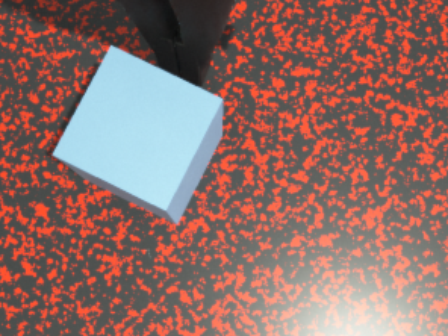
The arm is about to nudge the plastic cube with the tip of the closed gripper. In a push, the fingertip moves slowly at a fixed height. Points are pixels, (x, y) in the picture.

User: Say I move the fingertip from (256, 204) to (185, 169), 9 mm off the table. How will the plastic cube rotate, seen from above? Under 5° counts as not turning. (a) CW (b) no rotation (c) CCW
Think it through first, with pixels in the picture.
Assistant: In the picture, it goes mostly left.
The center of mass is at (147, 143). Projected to the push's height, it's at (151, 151).
The push's line passes through the center of mass.
Pushing left, through the center of mass, slides it with almost no turn.
Answer: b
